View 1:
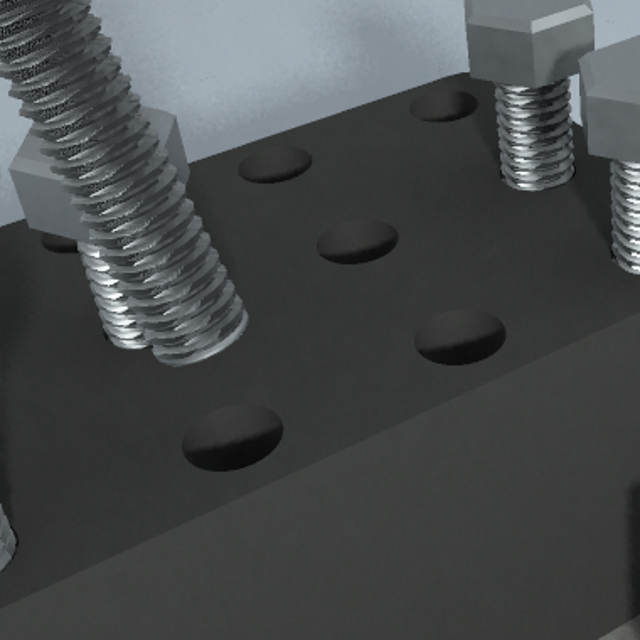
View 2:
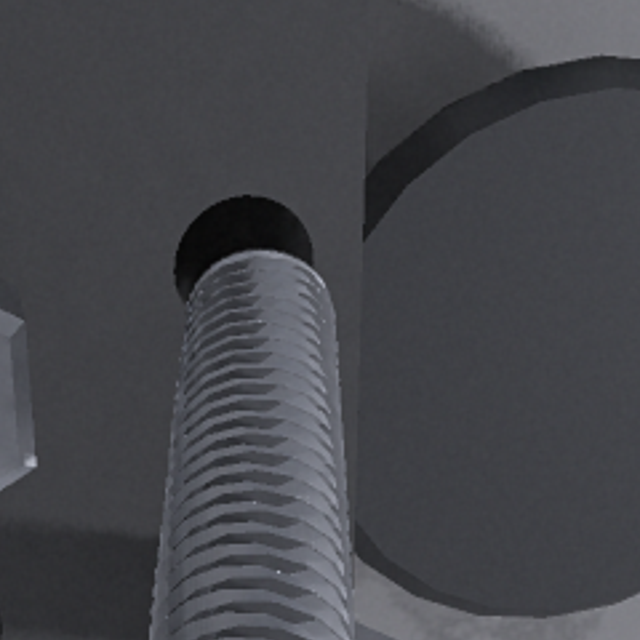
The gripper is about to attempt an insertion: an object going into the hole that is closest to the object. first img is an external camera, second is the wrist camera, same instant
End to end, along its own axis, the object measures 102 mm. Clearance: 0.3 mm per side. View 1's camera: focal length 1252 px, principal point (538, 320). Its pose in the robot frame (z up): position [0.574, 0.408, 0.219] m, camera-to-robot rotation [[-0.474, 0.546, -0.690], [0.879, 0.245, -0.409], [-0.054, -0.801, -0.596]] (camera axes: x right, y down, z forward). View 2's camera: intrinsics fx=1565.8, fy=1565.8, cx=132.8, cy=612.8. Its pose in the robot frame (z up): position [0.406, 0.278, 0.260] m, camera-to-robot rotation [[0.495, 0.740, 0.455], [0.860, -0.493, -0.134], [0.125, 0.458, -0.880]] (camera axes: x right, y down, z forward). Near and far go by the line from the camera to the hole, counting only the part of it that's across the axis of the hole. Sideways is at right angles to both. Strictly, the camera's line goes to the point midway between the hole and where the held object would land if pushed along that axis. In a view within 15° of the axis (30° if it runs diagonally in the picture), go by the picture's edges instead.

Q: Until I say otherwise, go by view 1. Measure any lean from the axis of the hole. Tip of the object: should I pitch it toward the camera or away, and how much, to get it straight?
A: Away, 10°
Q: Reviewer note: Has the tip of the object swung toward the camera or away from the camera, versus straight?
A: The tip has swung 10° toward the camera.
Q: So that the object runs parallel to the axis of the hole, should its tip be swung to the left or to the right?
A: left
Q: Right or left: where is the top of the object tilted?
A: left
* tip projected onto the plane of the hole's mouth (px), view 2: (227, 267)
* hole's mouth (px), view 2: (244, 267)
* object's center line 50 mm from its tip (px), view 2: (253, 591)
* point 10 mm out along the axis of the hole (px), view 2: (261, 290)
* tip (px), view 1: (204, 338)
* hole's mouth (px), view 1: (232, 436)
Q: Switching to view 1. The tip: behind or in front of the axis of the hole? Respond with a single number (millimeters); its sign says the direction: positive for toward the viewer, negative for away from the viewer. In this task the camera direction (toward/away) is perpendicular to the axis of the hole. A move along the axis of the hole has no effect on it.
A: -2.0
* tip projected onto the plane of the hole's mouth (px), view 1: (228, 429)
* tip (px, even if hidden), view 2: (259, 315)
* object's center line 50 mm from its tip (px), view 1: (48, 43)
